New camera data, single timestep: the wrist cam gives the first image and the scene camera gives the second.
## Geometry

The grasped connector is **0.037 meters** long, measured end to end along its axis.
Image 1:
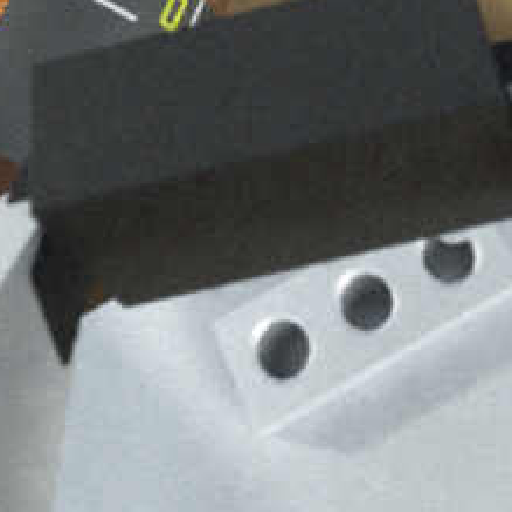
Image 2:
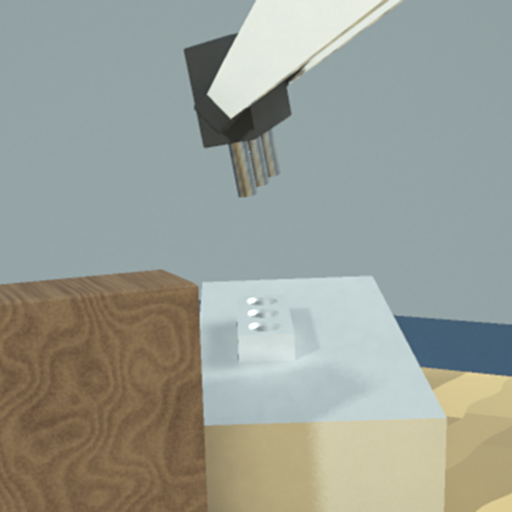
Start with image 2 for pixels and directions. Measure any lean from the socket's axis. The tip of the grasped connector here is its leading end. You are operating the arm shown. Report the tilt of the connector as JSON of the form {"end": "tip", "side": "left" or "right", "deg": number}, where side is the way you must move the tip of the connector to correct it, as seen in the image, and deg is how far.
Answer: {"end": "tip", "side": "left", "deg": 9}

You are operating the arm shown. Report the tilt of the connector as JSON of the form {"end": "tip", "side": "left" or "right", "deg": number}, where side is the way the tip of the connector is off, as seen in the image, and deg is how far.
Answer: {"end": "tip", "side": "right", "deg": 9}

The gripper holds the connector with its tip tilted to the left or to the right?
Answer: The tip is tilted to the right.
